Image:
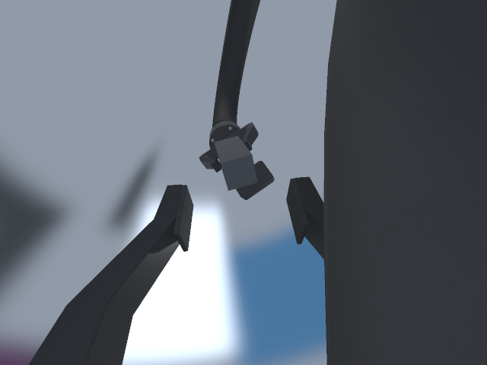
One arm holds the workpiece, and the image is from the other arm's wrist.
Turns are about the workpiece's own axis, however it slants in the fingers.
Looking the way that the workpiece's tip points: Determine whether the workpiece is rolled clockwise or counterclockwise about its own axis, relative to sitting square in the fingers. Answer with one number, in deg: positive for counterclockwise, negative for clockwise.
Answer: 20
